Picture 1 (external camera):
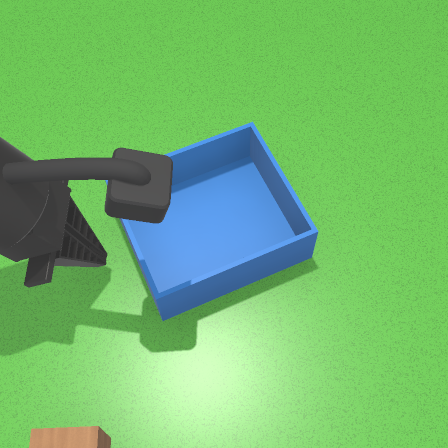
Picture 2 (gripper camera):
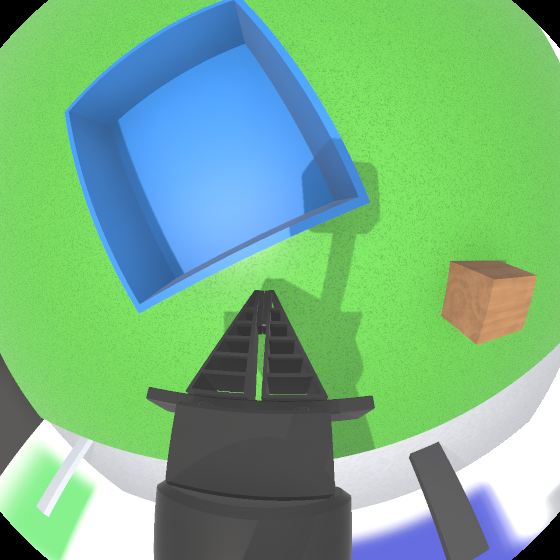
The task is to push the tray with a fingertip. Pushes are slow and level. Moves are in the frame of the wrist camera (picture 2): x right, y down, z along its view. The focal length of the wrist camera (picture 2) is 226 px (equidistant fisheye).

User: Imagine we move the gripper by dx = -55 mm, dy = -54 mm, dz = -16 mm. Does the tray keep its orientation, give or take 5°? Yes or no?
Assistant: No
